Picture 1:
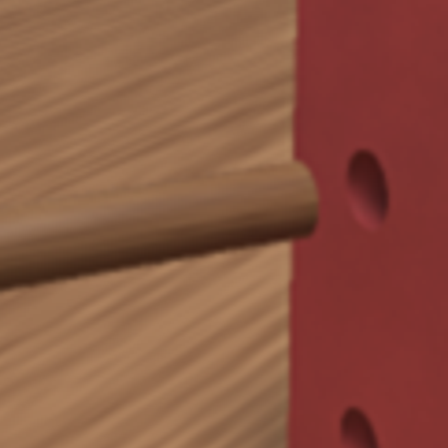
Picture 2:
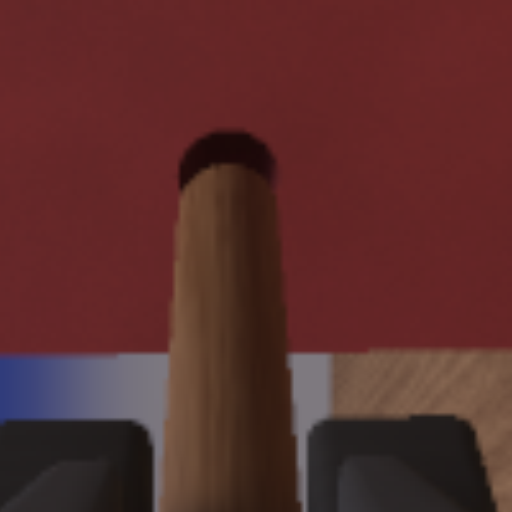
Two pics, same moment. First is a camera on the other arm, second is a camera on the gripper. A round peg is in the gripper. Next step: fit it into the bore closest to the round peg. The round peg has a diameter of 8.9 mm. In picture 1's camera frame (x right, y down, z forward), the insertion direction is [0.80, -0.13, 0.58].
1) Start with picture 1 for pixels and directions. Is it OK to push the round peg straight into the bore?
Yes. It's lined up and straight, so push it straight in.
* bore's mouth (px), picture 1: (367, 189)
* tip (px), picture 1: (299, 200)
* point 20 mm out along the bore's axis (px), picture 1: (213, 214)
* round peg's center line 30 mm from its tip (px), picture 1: (56, 240)
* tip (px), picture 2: (228, 211)
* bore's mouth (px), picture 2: (228, 177)
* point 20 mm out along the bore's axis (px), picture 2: (228, 258)
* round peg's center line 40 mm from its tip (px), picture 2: (229, 419)
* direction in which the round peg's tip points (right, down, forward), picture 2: [-0.03, -0.26, 0.96]
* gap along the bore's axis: 0.90 cm
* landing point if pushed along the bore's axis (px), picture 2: (228, 177)
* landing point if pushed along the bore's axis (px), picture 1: (367, 189)
